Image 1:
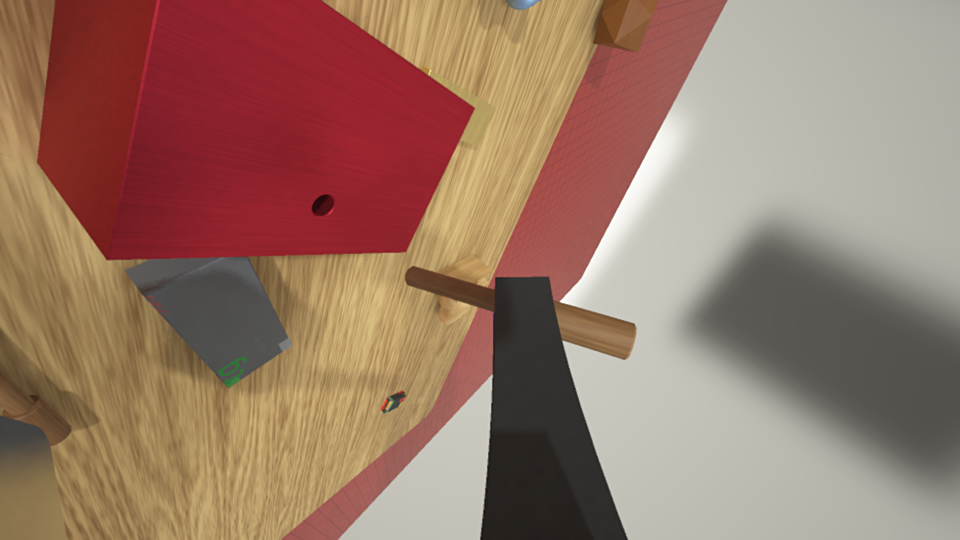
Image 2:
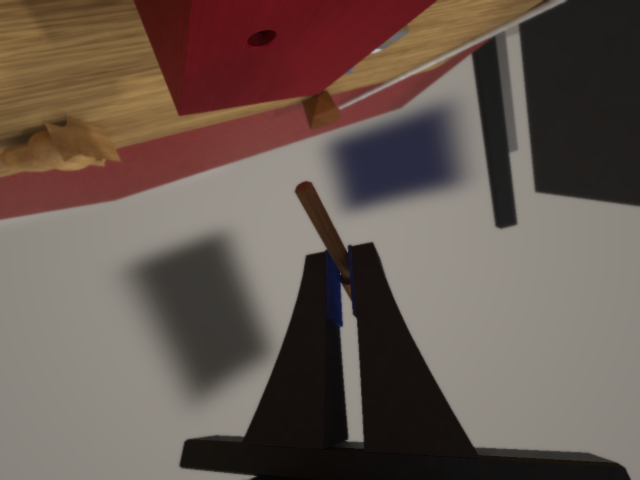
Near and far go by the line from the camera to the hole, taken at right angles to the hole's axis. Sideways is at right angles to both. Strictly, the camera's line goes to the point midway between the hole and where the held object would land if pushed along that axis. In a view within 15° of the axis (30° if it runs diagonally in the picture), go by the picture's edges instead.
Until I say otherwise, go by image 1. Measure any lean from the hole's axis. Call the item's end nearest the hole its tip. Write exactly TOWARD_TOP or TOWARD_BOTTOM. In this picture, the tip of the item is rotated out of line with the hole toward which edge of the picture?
TOWARD_BOTTOM
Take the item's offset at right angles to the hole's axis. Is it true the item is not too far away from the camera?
No
